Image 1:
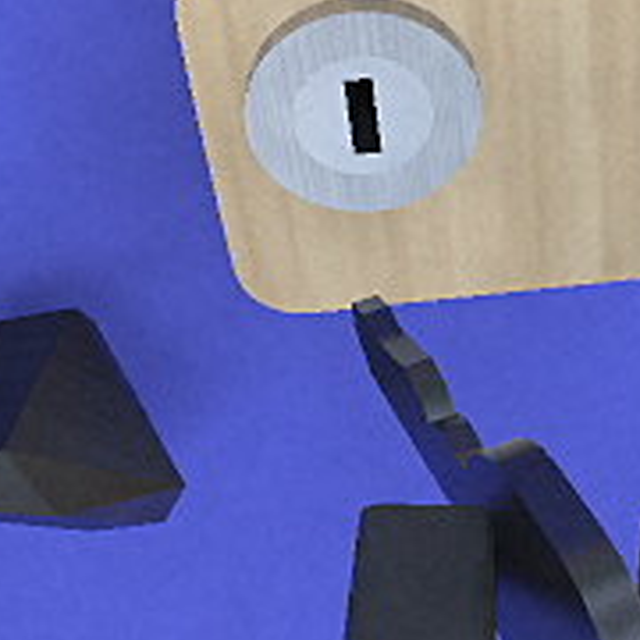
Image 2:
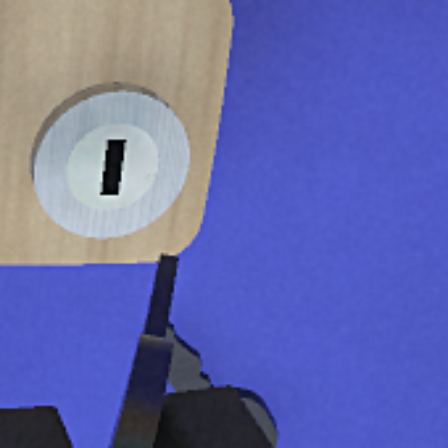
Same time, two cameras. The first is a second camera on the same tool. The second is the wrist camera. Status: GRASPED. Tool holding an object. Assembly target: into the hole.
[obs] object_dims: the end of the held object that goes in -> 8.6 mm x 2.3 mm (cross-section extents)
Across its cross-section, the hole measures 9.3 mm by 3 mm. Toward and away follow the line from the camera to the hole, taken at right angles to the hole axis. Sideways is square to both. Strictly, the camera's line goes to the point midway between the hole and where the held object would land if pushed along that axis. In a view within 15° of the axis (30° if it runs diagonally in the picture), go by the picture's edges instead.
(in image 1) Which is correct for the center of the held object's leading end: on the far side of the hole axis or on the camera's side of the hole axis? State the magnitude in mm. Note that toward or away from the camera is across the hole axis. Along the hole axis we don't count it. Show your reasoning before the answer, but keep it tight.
Image 1: leading end at (365, 310), hole at (362, 116)
Image 2: leading end at (164, 272), hole at (113, 167)
Let g be the gap along the axis, d the offset away from image 1's camera, and s the offset to the right in image 1
s ≈ 0.0 mm
In image 1 it looks 16.5 mm out along the axis: 0.55 g + 0.84 d = 16.5
In image 2 it looks 14.8 mm out along the axis: 0.5 g - 0.69 d - 0.52 s = 14.8
Solving: g = 29.8 mm, d = 0.1 mm
Final answer: 0.1 mm to the far side
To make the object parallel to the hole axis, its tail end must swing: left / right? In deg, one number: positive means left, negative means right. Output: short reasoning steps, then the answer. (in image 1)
Leading end at (365, 310)
30 mm back along its center line: (524, 560)
If it were straight, that would be at (374, 599)
The difference has a component of 151.8 px right
At about 14.33 px/mm, that's 151.8 / 14.33 = 10.6 mm
Its tail end leans asin(10.6 / 30) = 21° that way, so its leading end points left
Final answer: 21
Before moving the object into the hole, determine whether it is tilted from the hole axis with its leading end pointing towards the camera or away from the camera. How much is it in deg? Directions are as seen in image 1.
3° away
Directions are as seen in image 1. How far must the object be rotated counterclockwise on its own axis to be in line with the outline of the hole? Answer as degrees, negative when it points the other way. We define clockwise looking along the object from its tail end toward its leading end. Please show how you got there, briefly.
Across its leading end, its midline runs from (352, 315) to (378, 306)
Matched to the hole, that would run from (353, 315) to (378, 306)
So it's rolled about 2° clockwise
Final answer: 2
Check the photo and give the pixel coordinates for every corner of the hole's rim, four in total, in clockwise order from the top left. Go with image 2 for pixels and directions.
(107, 139), (126, 139), (118, 194), (100, 194)
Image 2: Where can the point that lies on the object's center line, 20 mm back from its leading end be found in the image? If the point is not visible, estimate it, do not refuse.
(145, 367)
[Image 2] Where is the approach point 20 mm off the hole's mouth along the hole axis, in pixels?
(145, 234)
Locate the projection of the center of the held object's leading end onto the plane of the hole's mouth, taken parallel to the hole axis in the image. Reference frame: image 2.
(113, 166)
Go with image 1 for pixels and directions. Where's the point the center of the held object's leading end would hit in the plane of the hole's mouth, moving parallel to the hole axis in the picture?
(363, 118)
